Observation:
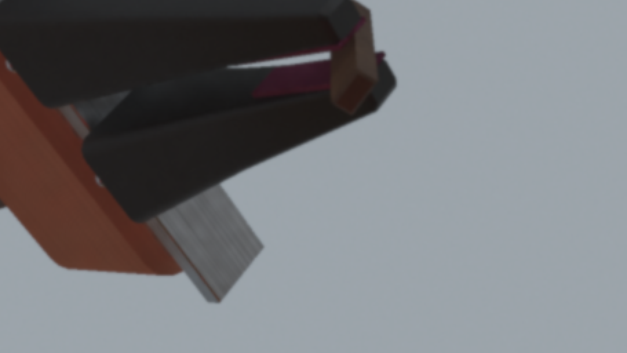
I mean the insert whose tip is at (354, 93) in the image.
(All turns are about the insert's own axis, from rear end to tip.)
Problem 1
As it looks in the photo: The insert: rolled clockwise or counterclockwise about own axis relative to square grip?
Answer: Counterclockwise
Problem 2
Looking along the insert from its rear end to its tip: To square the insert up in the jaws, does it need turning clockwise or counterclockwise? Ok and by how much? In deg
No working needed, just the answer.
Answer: 27° counterclockwise
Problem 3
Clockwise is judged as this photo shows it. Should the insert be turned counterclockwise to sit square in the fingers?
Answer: No
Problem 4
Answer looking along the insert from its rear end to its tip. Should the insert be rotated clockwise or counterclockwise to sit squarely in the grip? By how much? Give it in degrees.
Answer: 27° counterclockwise
